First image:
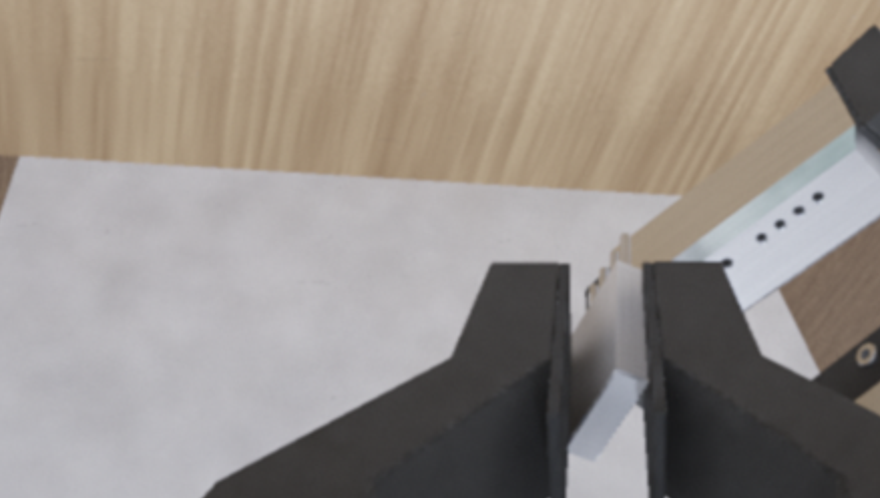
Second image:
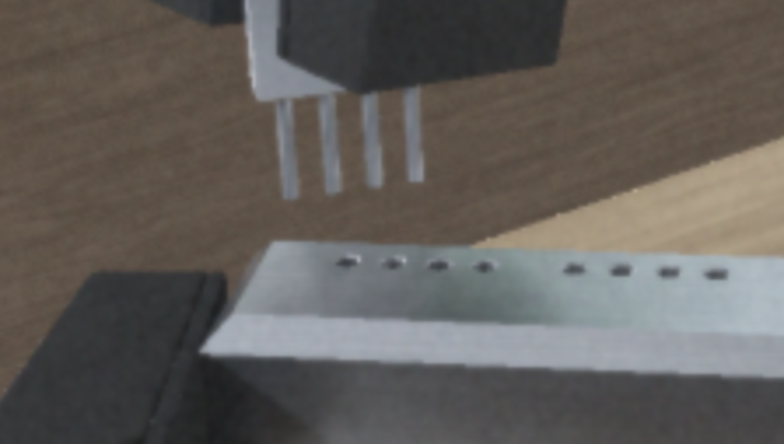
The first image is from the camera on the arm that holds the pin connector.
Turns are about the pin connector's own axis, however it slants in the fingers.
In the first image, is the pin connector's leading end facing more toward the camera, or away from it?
Away
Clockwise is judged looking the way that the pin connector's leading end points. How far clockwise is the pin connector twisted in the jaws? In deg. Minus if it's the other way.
26
